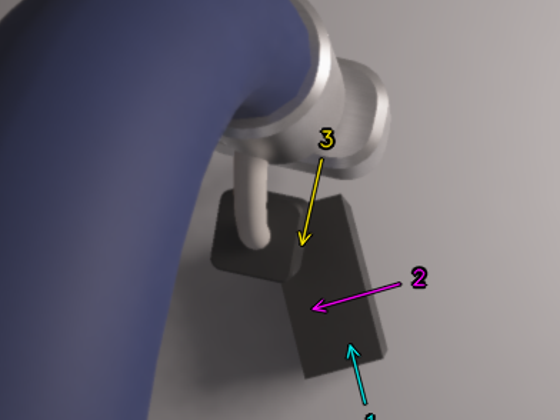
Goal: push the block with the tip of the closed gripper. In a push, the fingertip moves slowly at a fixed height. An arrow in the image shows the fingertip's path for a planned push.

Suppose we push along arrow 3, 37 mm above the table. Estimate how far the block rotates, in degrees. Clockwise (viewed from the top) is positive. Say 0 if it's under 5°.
-9

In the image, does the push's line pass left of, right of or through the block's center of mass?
Left of it

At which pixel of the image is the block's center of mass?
(329, 286)

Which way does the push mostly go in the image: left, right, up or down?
down

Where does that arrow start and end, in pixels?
From (321, 159) to (302, 244)
